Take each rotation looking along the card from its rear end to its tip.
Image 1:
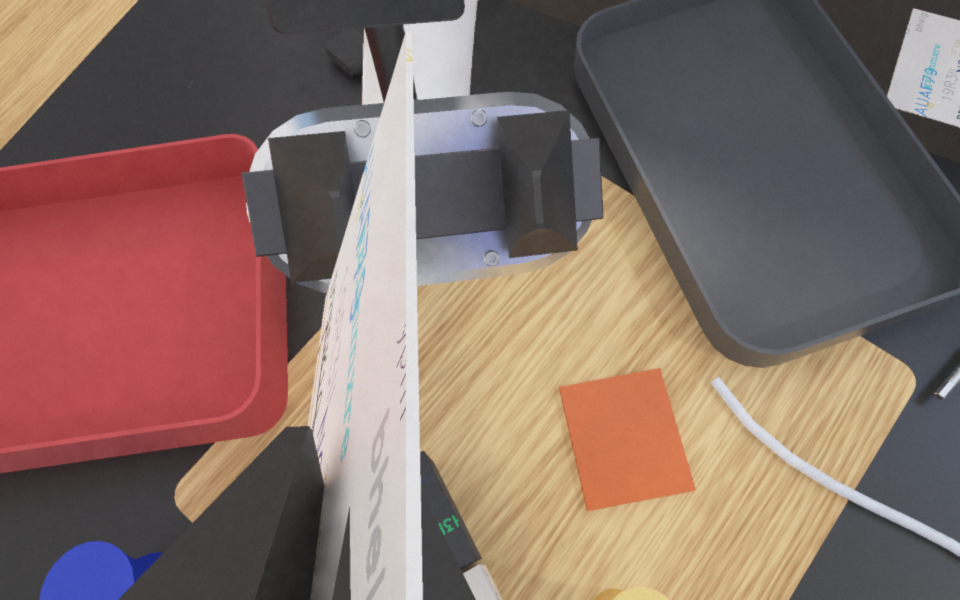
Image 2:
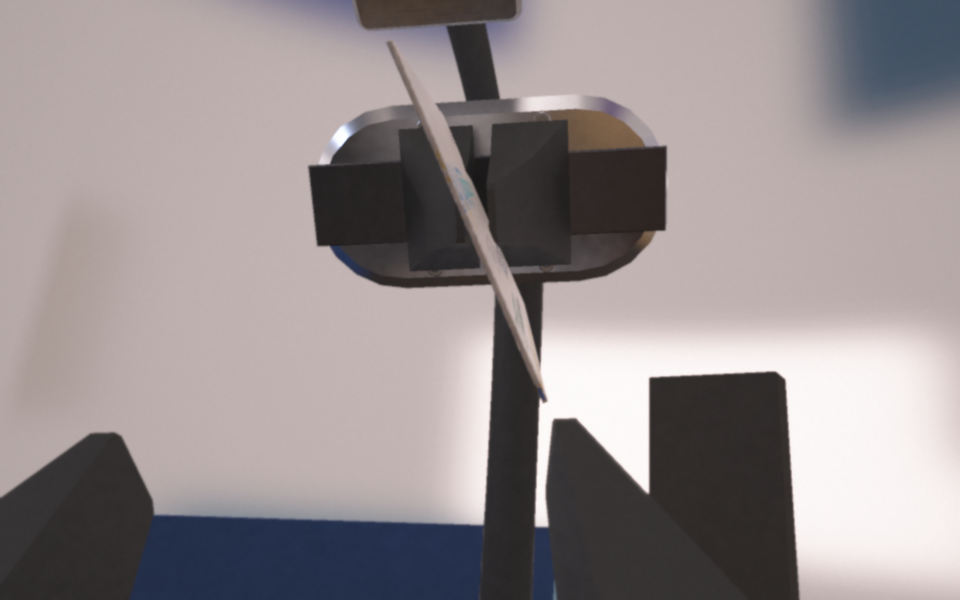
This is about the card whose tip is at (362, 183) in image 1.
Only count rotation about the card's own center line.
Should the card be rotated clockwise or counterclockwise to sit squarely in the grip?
Counterclockwise
